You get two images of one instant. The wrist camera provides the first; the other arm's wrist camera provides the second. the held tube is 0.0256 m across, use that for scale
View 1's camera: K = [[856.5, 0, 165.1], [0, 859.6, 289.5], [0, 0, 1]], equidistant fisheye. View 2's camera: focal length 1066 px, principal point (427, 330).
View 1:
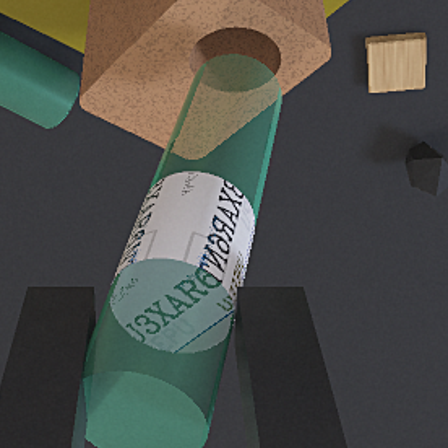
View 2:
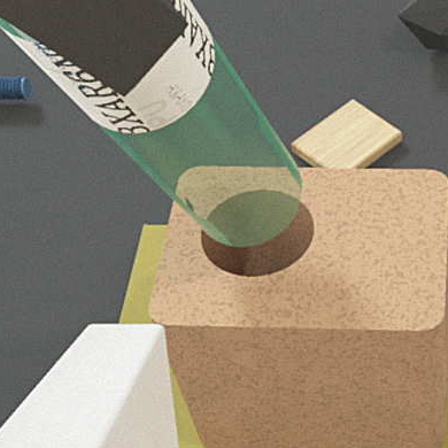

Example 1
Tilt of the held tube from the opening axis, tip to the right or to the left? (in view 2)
Right

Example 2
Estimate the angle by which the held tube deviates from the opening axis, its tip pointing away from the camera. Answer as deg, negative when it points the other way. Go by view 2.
17

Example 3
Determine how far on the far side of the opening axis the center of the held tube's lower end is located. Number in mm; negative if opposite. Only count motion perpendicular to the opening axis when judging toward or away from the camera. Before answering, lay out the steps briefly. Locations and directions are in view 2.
View 2: tip at (248, 194), opening at (257, 231)
View 1: tip at (236, 93), opening at (235, 60)
Let g be the gap along the axis, d the offset away from view 2's camera, and s the offset to the right in view 2
s ≈ -0.1 mm
In view 2 it looks 8.5 mm out along the axis: 0.66 g + 0.75 d = 8.5
In view 1 it looks 0.0 mm across the axis (right is positive): 0.91 d - 0.42 s = 0.0
Solving: g = 12.9 mm, d = 0.0 mm
Answer: 0.0

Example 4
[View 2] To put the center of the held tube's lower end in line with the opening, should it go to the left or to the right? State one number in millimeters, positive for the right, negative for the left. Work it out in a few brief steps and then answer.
Tip at (248, 194), opening at (257, 231)
Gap along the axis ≈ 13.0 mm
Pushed straight in, it lands at (257, 232)
Its miss has a component of 0.5 px to the left
Scale that way ≈ 4.28 px/mm
Offset = 0.5 / 4.28 = 0.1 mm
Answer: 0.1
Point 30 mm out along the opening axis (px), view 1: (239, 139)
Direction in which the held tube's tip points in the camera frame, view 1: [0.21, -0.66, 0.72]
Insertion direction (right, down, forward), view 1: [0.01, -0.87, 0.50]
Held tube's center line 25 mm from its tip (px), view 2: (210, 148)
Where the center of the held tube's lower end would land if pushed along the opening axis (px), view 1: (235, 60)
